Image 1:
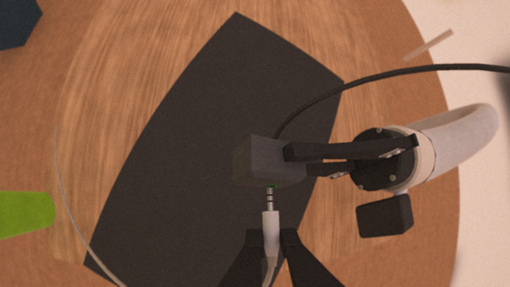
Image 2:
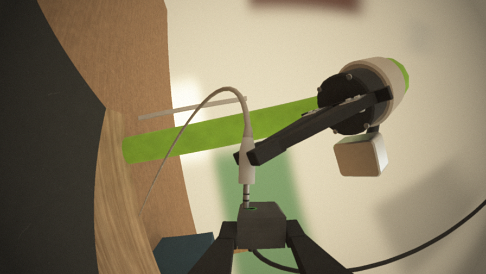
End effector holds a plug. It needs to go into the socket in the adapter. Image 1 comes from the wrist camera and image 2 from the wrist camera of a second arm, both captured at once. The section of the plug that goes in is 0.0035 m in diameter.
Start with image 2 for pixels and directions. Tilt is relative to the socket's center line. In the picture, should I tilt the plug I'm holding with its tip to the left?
No
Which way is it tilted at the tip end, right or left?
left
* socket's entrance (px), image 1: [272, 186]
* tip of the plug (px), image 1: [269, 187]
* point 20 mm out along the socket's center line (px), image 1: [273, 222]
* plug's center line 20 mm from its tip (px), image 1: [270, 222]
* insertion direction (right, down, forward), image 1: [-0.01, -0.92, 0.40]
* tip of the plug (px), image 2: [245, 208]
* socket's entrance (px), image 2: [251, 208]
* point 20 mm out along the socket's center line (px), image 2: [251, 172]
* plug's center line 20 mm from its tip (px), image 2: [246, 172]
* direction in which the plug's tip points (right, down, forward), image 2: [-0.03, 0.99, -0.12]
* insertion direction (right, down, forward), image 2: [0.01, 0.99, -0.13]
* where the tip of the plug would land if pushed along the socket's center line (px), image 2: [245, 208]
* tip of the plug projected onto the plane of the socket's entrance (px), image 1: [269, 187]
